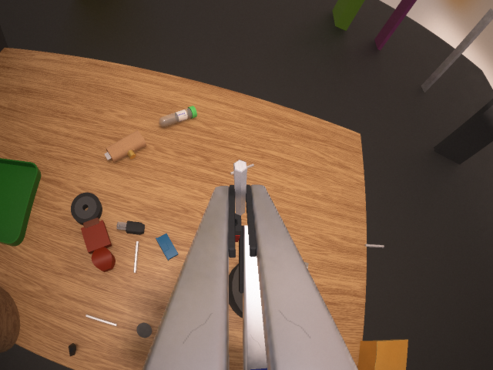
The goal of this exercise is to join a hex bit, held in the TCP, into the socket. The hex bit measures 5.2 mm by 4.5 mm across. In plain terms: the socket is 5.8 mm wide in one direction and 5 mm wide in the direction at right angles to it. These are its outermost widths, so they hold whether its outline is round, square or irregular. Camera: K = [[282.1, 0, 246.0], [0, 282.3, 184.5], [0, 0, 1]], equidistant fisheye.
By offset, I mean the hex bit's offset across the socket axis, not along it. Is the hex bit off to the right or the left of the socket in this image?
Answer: The right
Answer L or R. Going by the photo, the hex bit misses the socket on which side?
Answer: R
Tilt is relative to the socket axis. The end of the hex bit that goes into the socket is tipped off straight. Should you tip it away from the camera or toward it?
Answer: toward
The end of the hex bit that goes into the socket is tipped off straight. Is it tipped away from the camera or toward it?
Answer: away
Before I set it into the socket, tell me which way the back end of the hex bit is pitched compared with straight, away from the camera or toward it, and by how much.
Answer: Toward the camera by 4°
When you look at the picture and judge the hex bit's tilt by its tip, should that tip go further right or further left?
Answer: The tip should go further left.
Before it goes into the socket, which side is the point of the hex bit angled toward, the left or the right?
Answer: It's angled toward the right.
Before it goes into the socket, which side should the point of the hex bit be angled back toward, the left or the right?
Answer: It should be angled back toward the left.
